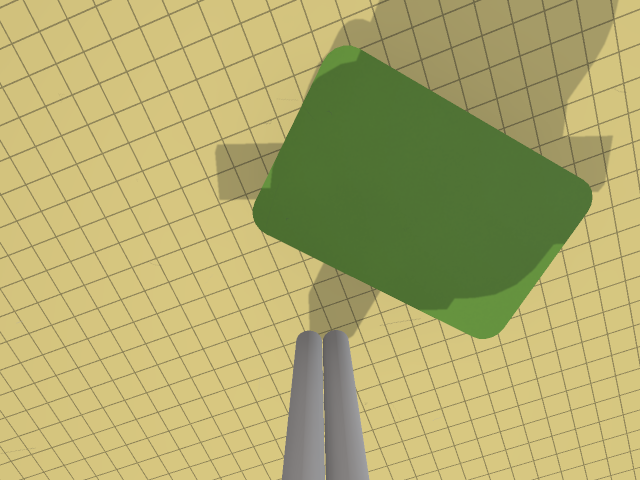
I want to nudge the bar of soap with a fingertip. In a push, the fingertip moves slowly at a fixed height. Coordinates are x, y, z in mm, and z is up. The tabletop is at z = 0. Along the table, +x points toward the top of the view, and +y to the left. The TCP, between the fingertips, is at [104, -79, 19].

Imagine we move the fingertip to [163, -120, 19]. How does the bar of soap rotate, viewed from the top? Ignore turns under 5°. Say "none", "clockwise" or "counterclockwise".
counterclockwise

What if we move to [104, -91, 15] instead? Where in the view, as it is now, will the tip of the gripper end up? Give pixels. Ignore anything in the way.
[355, 352]

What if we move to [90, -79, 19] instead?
[321, 394]

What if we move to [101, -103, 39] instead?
[405, 406]
